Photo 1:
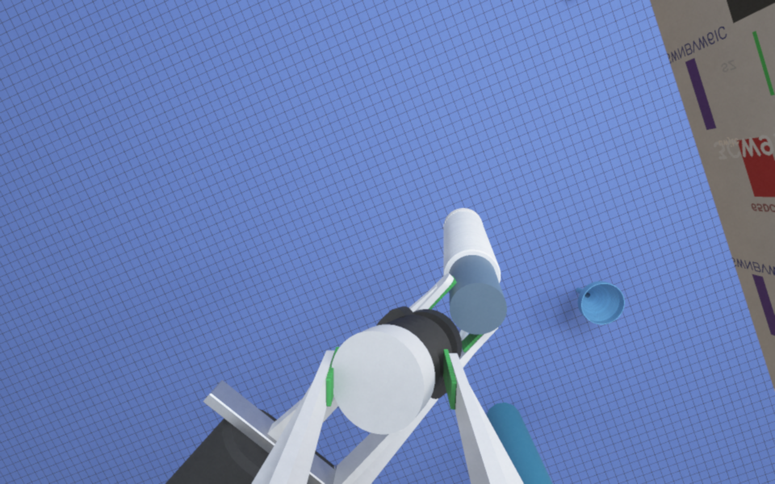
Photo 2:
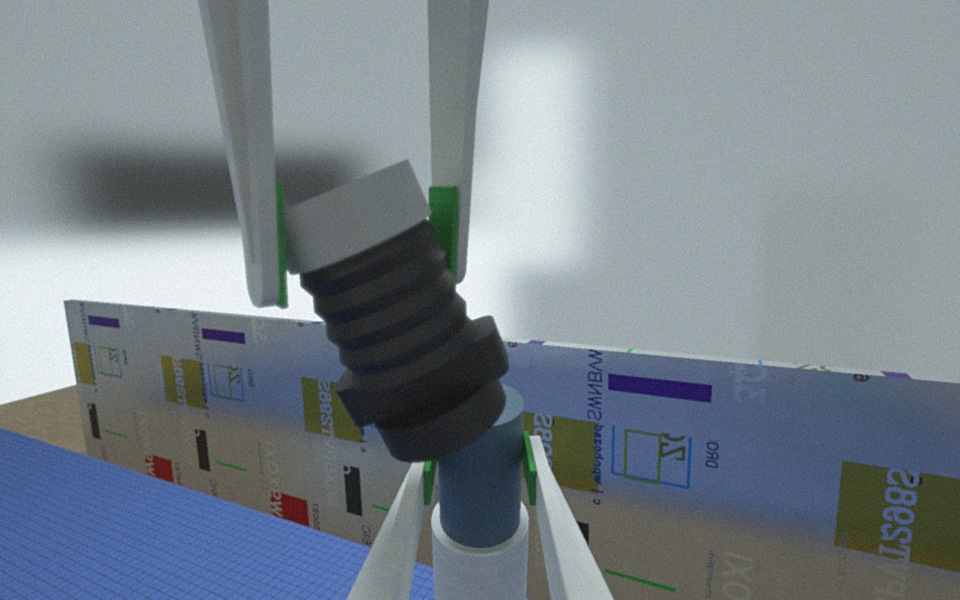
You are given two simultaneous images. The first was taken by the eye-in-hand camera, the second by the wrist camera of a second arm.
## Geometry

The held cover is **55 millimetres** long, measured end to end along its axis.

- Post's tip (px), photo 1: [478, 309]
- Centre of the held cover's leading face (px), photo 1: [428, 342]
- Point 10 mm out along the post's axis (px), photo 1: [479, 319]
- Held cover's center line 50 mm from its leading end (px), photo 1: [382, 377]
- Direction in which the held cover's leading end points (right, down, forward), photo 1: [0.38, 0.01, 0.93]
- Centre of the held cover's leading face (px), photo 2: [447, 420]
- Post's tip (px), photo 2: [479, 401]
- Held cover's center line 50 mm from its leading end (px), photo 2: [348, 215]
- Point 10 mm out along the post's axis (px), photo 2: [479, 369]
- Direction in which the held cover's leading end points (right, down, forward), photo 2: [0.38, 0.88, 0.28]
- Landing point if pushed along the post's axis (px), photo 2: [448, 453]
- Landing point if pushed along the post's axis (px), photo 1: [429, 332]
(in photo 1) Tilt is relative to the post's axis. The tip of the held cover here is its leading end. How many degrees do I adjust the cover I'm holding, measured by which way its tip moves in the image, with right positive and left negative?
-14°
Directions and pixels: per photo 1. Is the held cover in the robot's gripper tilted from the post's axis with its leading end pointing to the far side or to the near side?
Far side
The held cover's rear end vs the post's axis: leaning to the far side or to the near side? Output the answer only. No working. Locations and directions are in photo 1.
Near side
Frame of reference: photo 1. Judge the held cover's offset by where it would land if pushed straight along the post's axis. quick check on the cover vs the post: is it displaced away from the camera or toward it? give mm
away from the camera, 10.8 mm
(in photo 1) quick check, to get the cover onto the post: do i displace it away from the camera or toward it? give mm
toward the camera, 10.8 mm
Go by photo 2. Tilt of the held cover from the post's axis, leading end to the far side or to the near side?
Near side
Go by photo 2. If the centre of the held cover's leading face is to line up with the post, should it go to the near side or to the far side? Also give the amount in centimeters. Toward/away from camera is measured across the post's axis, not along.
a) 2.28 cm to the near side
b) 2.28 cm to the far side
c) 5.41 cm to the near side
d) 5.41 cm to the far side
b
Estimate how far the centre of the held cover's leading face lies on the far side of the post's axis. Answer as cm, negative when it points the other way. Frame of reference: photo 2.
-2.28
